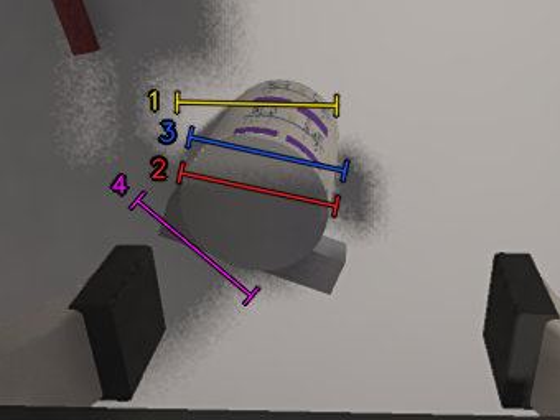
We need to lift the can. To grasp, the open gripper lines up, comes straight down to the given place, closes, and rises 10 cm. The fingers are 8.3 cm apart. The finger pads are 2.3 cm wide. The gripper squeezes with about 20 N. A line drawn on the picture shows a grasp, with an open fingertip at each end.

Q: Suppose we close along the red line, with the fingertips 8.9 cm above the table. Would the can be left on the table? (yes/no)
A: no
